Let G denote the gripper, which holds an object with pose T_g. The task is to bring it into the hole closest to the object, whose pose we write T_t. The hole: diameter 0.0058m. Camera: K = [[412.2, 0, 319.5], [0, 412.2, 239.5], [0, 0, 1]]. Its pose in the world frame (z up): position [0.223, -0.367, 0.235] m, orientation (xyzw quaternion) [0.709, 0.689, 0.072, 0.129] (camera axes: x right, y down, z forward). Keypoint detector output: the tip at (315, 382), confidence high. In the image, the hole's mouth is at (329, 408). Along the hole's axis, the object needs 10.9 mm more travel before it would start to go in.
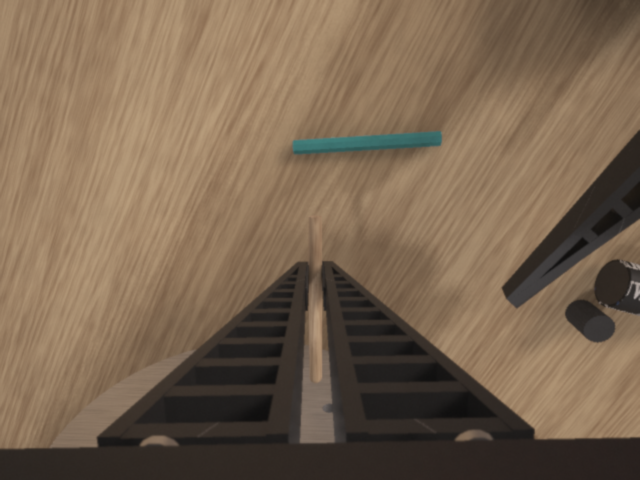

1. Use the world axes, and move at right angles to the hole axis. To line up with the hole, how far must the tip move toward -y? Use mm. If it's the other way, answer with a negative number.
-5.7

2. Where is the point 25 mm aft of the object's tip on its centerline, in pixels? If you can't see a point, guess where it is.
(315, 326)

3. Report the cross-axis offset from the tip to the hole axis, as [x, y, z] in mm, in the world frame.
[0.1, 5.7, 2.2]

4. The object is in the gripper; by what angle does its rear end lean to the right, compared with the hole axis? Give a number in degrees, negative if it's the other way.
+1.5

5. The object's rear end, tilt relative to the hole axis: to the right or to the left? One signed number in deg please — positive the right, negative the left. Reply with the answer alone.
+1.5

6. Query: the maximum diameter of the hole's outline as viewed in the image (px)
14 px

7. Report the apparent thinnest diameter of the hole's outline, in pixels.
9 px

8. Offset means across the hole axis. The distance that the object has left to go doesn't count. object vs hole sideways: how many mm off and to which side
5.5 mm, left

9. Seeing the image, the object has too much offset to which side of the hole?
The left

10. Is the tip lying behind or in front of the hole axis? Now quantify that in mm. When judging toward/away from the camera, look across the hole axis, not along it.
behind, 2.7 mm

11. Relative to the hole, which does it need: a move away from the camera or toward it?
toward

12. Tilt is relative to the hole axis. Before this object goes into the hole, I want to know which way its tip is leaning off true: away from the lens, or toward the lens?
Toward the lens

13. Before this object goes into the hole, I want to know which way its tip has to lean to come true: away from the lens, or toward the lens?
Away from the lens

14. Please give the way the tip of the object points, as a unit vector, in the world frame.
[1.00, -0.03, 0.09]

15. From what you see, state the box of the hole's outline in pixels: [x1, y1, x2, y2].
[322, 403, 336, 412]
